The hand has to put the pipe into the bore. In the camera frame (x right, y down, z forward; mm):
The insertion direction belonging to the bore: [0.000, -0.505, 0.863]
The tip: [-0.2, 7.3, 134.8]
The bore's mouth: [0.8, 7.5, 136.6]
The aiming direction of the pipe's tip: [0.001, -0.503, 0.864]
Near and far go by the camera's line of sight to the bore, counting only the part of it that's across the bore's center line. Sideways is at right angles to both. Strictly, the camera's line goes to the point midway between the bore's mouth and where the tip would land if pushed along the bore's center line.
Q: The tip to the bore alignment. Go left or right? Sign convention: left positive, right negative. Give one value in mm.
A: -1
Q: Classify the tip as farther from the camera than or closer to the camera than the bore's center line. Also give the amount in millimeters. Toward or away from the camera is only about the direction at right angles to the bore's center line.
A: Closer, 1 mm
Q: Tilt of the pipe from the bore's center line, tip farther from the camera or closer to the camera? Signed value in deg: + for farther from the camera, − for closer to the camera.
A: 0
